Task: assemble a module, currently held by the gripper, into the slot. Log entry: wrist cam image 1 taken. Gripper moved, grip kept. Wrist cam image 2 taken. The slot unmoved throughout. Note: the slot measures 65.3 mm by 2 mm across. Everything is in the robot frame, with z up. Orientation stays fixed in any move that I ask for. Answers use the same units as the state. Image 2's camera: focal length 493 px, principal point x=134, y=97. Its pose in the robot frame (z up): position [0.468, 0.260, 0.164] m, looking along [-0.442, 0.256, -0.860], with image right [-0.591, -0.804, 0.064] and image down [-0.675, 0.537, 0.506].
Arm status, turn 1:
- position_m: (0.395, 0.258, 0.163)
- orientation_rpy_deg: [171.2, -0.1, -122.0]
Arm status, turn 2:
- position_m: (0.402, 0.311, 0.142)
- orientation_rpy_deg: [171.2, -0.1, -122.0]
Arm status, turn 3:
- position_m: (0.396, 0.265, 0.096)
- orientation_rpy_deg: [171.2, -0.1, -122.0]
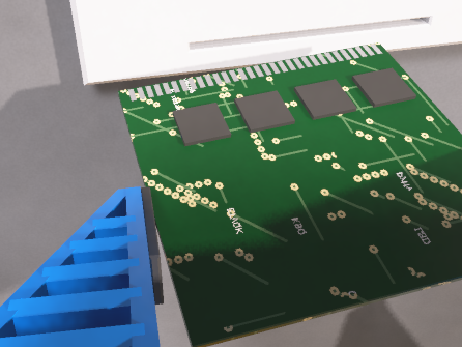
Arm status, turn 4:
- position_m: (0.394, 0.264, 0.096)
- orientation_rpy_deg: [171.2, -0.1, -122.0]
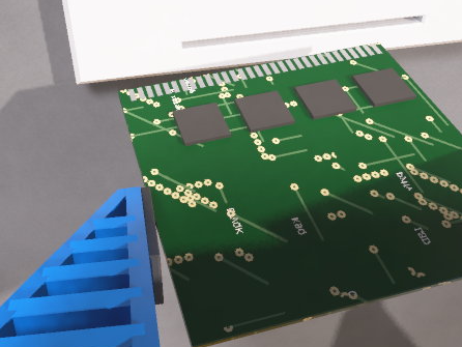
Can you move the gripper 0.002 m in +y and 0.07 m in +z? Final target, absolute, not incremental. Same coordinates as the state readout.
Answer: (0.394, 0.266, 0.166)
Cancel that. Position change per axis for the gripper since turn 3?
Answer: (-0.002, -0.001, 0.000)
